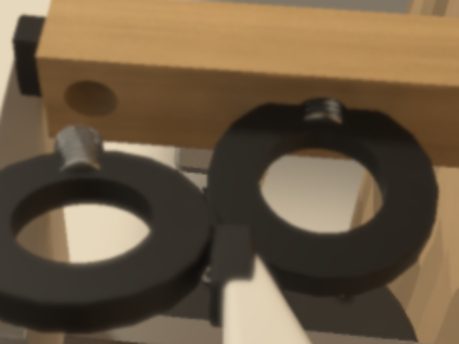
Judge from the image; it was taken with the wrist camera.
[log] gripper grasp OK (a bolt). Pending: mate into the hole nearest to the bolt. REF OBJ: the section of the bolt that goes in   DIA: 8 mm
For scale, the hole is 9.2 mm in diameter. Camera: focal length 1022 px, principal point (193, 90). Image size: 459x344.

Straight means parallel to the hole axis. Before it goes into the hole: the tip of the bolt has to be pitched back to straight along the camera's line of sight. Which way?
Toward the lens
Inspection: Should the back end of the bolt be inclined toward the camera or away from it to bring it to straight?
The back end should be inclined 21.3° away from the camera.
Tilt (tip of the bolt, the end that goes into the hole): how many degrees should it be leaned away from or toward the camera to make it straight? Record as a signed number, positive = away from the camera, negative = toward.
-21.3°
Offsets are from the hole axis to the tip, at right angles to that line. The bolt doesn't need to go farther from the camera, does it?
Yes, it does.
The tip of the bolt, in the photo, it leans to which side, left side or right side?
left
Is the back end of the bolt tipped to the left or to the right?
right
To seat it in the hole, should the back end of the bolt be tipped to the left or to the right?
left
